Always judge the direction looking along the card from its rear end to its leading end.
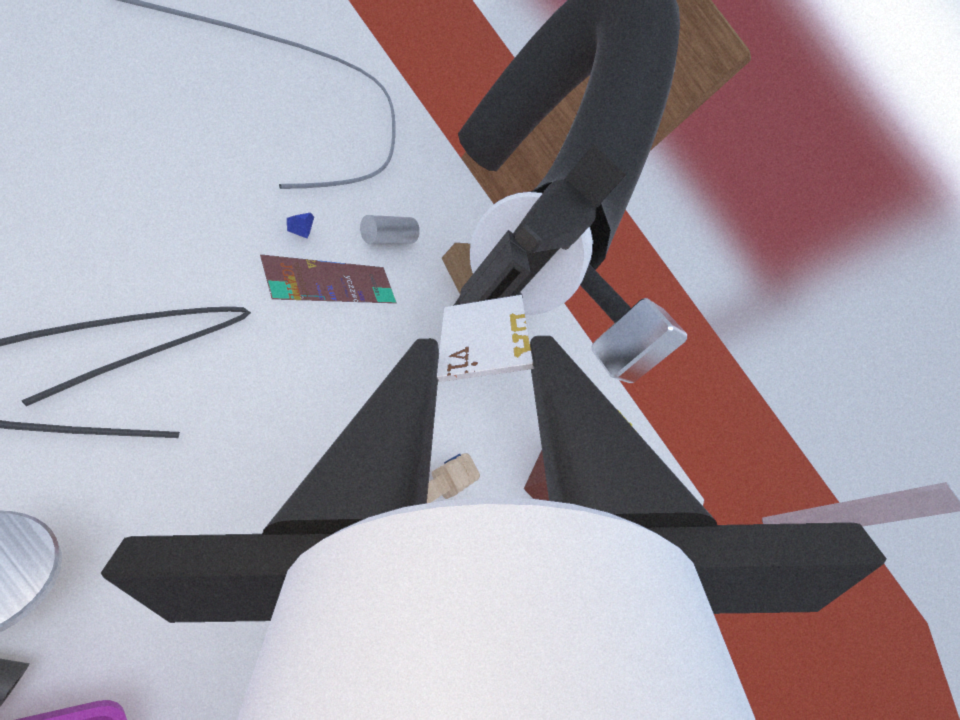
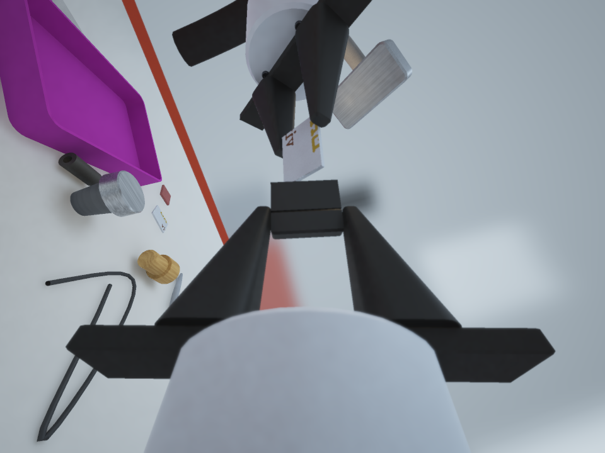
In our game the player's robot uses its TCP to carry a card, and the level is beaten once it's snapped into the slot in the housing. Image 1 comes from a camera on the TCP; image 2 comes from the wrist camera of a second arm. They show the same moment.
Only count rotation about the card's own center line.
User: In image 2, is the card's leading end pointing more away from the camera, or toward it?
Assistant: Toward
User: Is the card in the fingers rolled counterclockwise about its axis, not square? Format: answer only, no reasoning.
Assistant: Yes
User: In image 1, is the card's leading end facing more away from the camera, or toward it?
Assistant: Away
